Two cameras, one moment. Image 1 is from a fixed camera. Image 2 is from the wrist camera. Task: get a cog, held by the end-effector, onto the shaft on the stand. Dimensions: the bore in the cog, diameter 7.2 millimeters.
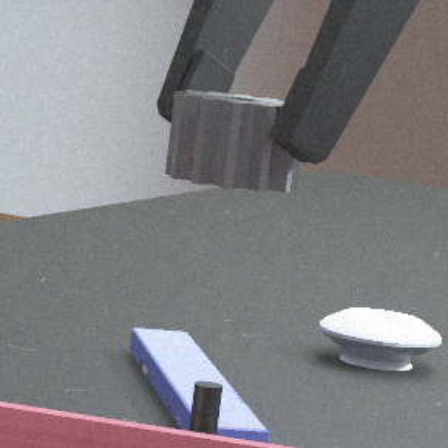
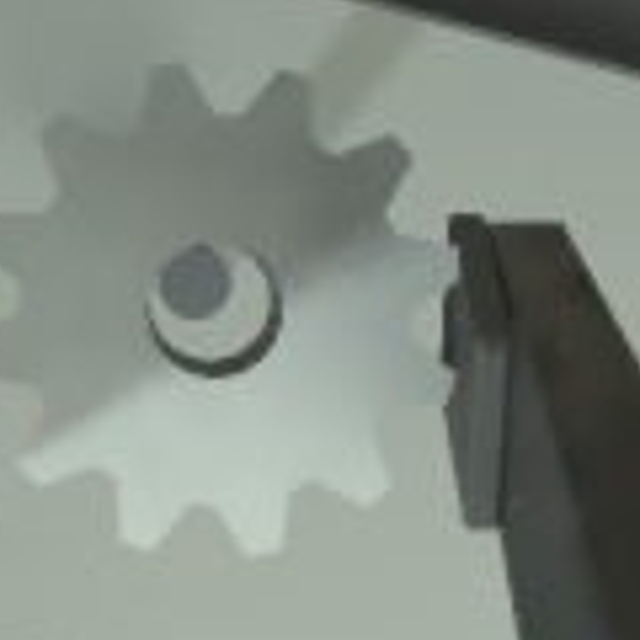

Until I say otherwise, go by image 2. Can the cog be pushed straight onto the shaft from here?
Yes. It's lined up and straight, so slide it straight on.
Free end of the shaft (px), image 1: (208, 384)
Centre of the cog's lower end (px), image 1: (231, 181)
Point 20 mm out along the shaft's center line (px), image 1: (220, 288)
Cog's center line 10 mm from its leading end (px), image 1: (237, 131)
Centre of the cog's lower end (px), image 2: (210, 299)
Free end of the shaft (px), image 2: (194, 283)
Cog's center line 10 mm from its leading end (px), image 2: (213, 306)
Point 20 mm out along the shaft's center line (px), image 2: (198, 291)
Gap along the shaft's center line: 42 mm
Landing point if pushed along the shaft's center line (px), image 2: (200, 280)
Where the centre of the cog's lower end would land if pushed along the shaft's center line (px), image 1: (206, 383)
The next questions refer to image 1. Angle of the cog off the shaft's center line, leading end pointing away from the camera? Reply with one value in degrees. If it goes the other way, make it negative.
0.2
